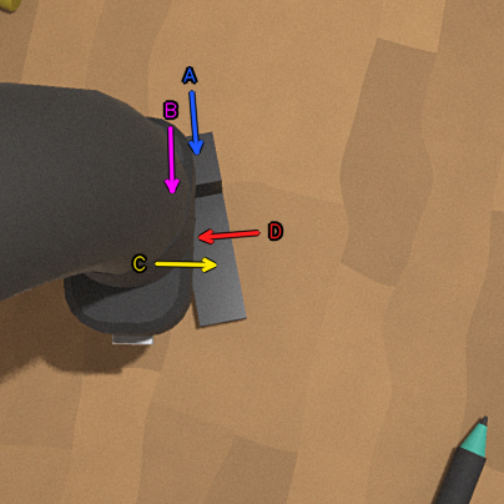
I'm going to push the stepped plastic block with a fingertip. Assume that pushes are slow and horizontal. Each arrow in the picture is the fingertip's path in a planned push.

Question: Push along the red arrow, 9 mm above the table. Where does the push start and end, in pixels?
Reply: From (257, 232) to (201, 237)

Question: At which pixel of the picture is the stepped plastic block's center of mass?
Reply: (202, 210)

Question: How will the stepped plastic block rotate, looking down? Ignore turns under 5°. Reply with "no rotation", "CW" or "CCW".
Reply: CW
